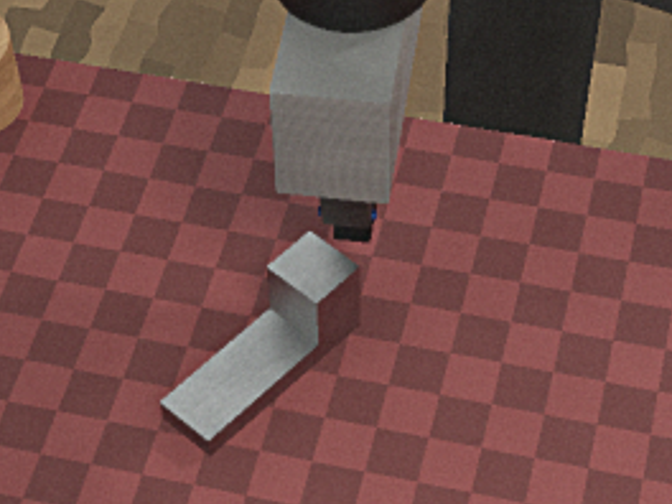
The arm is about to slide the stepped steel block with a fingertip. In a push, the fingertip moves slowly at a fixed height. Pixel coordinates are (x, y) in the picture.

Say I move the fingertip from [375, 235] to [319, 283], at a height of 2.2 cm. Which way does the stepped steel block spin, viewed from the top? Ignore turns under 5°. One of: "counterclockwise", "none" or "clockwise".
none
